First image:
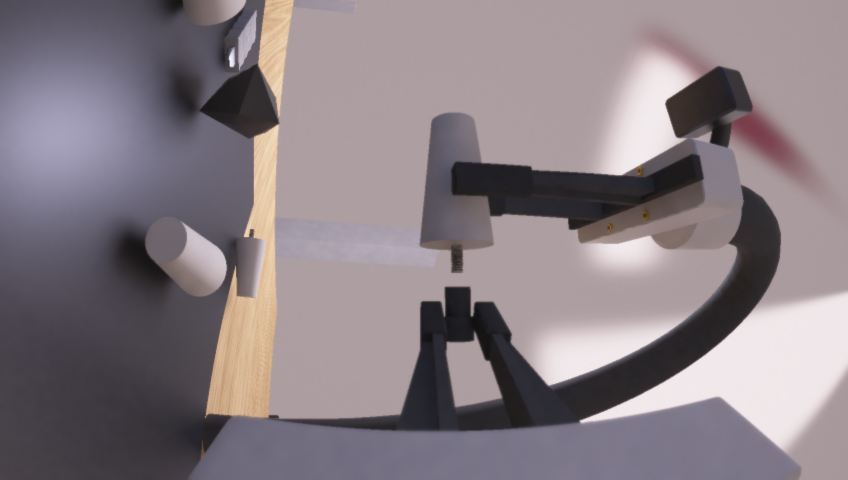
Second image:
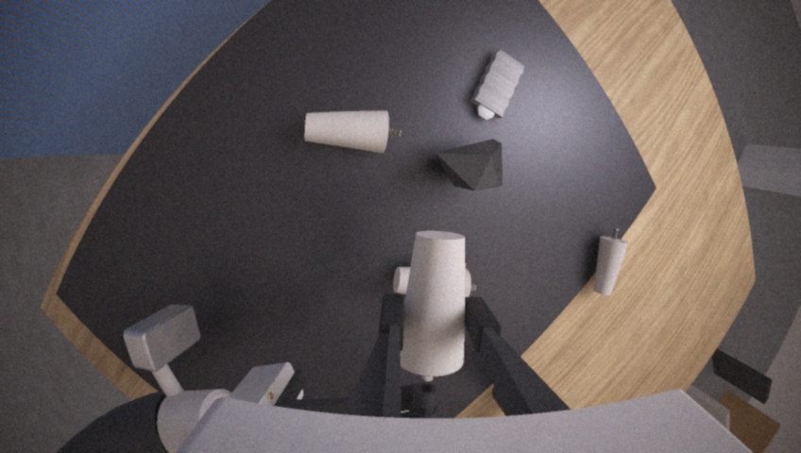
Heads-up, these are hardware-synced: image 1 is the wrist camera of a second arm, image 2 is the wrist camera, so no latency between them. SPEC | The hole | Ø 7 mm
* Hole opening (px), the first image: (457,286)
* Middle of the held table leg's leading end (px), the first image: (457,272)
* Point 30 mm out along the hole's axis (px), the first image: (456,220)
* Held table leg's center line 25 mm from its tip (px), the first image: (456,217)
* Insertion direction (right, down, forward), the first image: [0.00, 0.99, -0.14]
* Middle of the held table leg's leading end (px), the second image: (426,378)
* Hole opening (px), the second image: (425,388)
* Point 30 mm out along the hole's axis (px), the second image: (429,337)
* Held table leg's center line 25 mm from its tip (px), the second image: (431,334)
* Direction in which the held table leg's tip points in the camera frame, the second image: [-0.06, 0.99, 0.16]
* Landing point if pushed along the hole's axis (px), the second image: (425,388)
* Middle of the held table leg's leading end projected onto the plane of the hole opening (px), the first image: (457,286)

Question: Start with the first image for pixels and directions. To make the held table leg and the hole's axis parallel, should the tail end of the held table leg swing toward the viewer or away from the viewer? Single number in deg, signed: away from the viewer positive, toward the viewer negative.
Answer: 0
